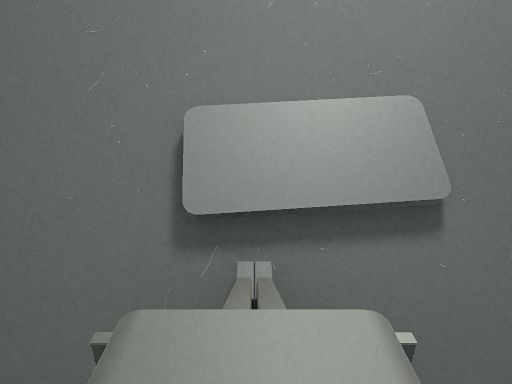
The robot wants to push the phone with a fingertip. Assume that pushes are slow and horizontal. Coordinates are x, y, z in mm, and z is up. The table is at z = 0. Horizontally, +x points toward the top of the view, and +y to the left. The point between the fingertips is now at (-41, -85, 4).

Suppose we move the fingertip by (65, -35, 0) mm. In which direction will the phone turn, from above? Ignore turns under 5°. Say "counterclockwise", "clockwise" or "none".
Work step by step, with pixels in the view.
The push goes from (254, 266) to (307, 164).
In the view, it goes mostly up.
The center of mass is at (310, 153).
The push's line passes through the center of mass.
Pushing up, through the center of mass, slides it with almost no turn.
Answer: none

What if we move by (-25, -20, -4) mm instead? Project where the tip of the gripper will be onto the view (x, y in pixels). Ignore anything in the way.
(290, 313)

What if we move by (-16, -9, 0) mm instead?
(270, 296)

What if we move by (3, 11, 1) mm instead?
(235, 260)

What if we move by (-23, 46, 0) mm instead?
(167, 309)

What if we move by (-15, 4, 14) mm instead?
(246, 291)
